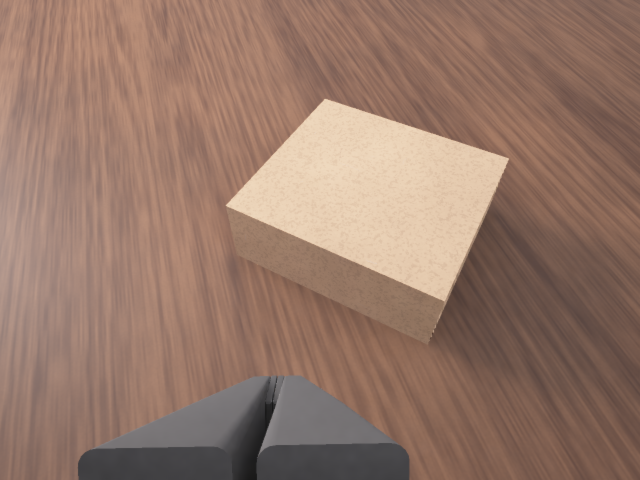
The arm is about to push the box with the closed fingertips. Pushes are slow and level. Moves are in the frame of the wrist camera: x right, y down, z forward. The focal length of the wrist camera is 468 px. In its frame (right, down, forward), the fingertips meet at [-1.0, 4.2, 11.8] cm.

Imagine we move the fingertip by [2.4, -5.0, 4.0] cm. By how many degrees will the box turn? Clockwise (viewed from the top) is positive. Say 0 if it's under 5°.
0
